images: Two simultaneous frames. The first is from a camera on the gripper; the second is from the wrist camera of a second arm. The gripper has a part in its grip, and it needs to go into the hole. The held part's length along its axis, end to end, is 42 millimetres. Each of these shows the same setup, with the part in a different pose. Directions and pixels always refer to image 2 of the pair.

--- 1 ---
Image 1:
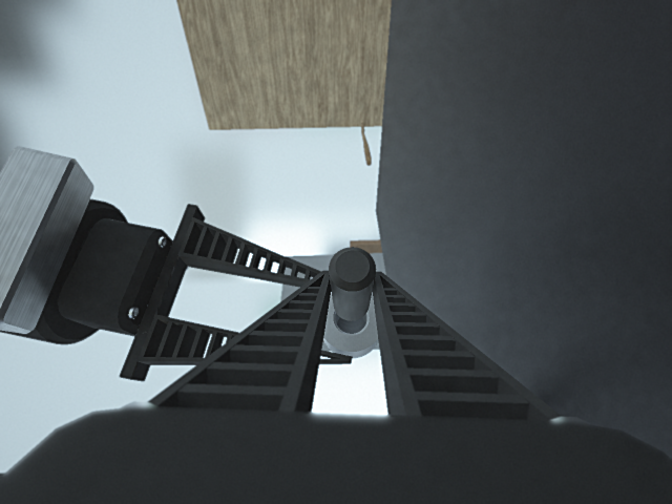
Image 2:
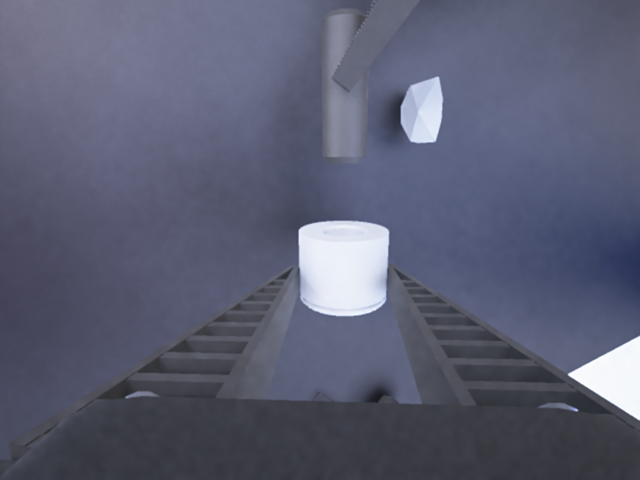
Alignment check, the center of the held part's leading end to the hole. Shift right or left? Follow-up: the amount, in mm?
0.0 mm
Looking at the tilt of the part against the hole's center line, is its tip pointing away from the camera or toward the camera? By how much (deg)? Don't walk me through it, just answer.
0°
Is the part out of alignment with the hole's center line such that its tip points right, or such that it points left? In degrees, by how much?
0°
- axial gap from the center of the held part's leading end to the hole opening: 21.9 mm

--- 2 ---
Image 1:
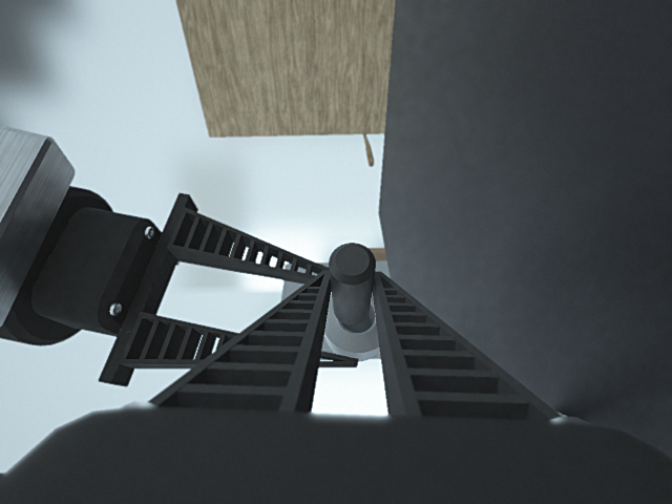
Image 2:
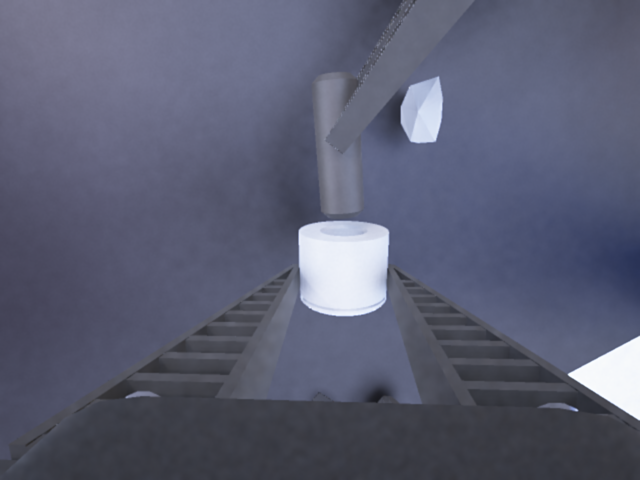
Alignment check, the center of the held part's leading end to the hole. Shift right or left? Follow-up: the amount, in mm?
right, 0.3 mm
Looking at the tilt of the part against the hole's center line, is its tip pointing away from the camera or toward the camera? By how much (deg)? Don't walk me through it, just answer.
away, 1°
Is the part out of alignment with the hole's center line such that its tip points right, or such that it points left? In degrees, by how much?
right, 4°
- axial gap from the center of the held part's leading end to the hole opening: 5.5 mm

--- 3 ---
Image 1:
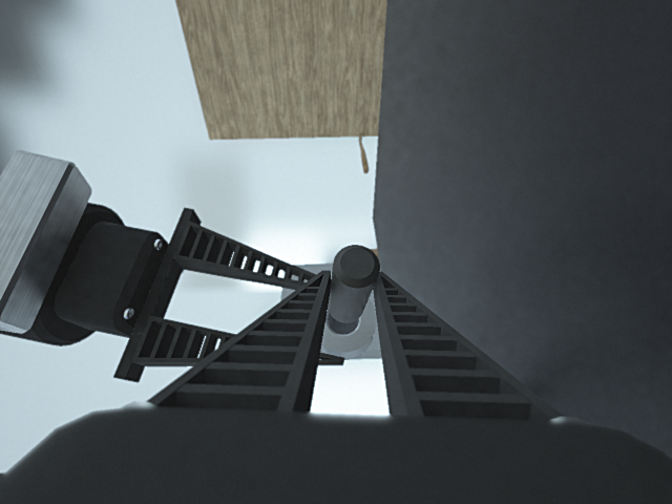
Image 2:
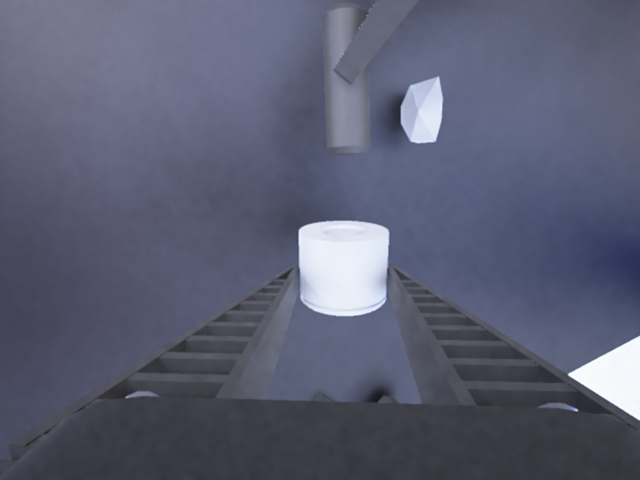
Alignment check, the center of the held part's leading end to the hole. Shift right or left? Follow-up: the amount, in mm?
left, 1.4 mm
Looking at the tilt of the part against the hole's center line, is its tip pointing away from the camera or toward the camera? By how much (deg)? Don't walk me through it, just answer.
toward, 5°
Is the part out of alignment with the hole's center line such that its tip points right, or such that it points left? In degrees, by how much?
right, 3°
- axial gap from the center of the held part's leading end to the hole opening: 24.6 mm

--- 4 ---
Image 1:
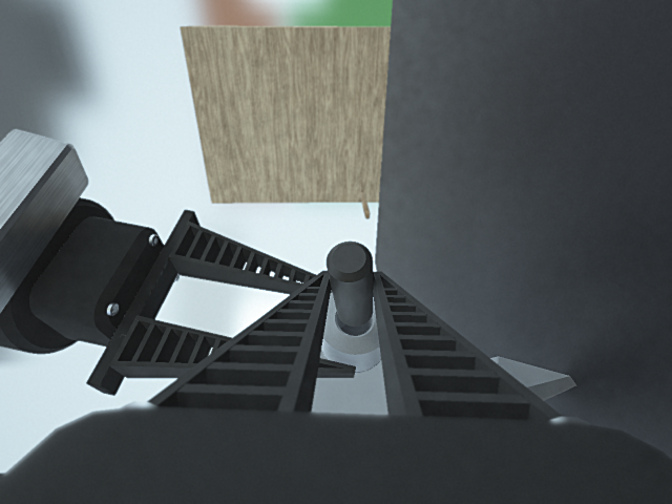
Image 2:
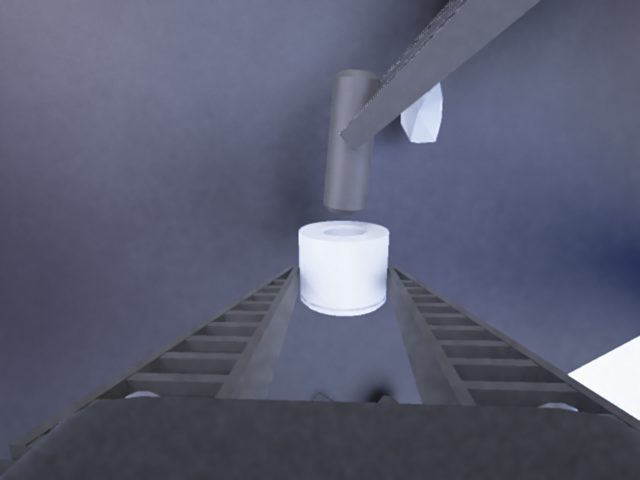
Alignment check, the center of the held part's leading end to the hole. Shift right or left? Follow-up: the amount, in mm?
0.0 mm
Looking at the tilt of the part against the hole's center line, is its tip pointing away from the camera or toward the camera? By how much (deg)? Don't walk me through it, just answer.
away, 3°
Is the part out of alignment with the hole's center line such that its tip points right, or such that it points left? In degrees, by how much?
left, 5°
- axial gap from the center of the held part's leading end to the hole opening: 6.4 mm

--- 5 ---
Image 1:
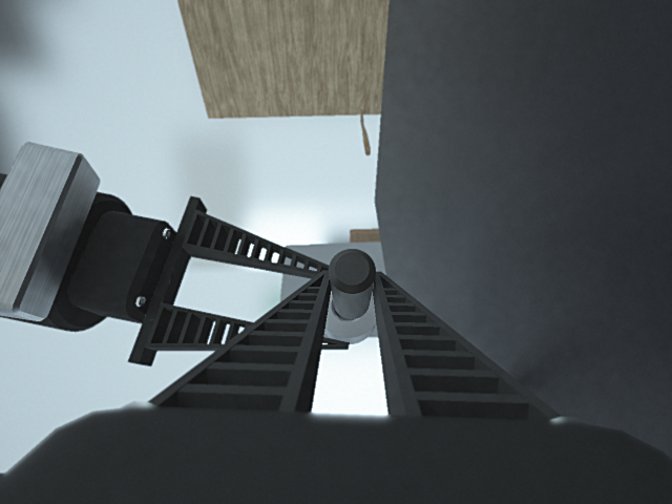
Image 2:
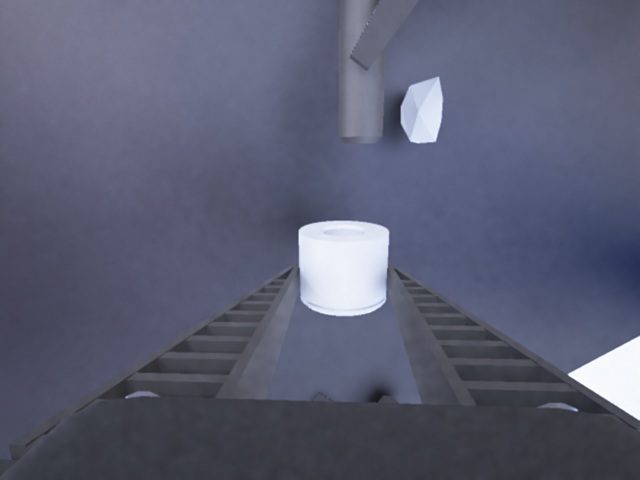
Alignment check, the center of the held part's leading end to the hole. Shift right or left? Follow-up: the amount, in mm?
left, 4.9 mm
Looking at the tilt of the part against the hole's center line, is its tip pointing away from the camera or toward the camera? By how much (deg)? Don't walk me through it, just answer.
0°
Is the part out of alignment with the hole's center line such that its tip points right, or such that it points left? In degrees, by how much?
0°
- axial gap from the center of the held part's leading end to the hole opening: 27.8 mm
